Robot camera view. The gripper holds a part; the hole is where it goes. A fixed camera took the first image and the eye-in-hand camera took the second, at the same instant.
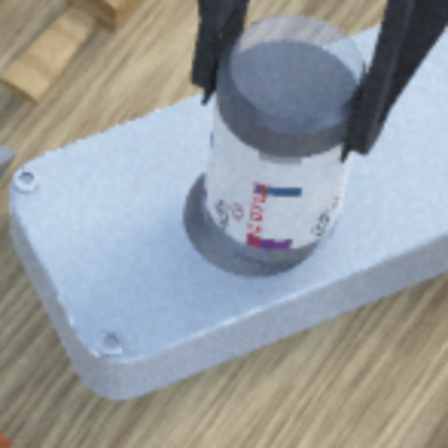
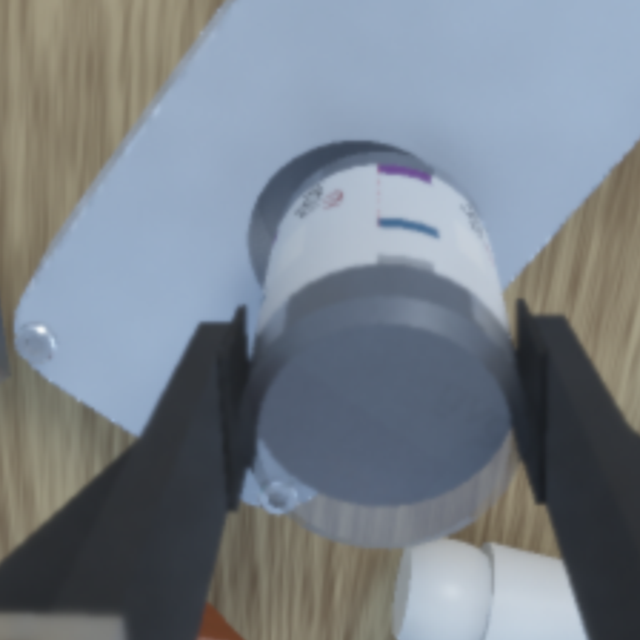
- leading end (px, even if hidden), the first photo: (269, 212)
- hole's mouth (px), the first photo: (253, 215)
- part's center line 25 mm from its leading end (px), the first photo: (281, 146)
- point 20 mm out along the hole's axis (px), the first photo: (259, 168)
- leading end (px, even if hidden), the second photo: (381, 250)
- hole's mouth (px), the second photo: (356, 243)
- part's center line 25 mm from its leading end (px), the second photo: (382, 325)
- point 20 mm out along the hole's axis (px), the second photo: (355, 310)
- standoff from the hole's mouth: 3.4 mm
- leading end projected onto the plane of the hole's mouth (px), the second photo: (380, 240)
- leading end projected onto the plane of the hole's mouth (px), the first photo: (268, 220)
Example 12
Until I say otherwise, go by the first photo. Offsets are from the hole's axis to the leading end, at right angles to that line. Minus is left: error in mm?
3.4 mm
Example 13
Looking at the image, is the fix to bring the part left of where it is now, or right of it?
The fix is to bring it left.
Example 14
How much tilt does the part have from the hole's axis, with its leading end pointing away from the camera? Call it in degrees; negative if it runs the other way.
-4
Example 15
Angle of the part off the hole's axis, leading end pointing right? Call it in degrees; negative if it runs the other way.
-1
